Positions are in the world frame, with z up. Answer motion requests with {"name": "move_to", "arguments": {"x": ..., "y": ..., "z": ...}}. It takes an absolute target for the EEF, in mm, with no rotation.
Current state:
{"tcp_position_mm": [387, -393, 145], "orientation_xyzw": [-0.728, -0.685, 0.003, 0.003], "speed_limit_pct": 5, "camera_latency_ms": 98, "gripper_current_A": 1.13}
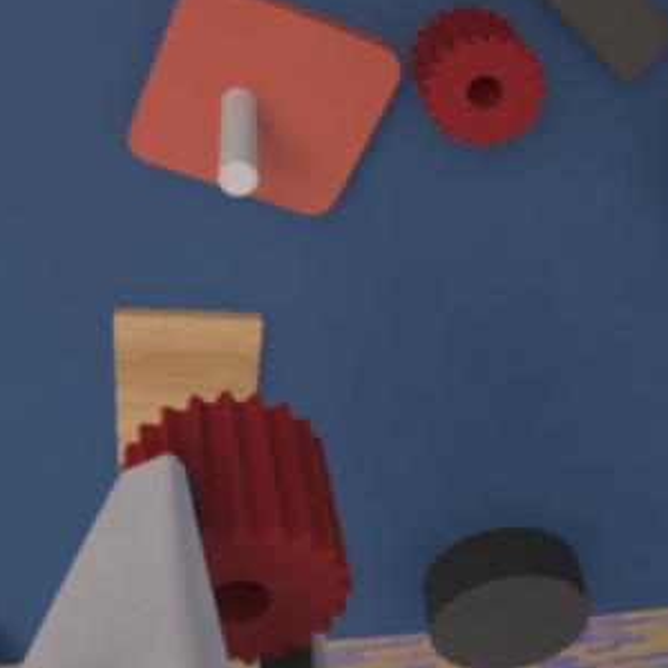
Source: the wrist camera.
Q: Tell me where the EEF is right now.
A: [387, -393, 145]

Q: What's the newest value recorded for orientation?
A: [-0.728, -0.685, 0.003, 0.003]

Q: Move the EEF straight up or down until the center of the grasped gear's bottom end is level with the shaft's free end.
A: {"name": "move_to", "arguments": {"x": 387, "y": -393, "z": 64}}

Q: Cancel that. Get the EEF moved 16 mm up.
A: {"name": "move_to", "arguments": {"x": 387, "y": -393, "z": 161}}
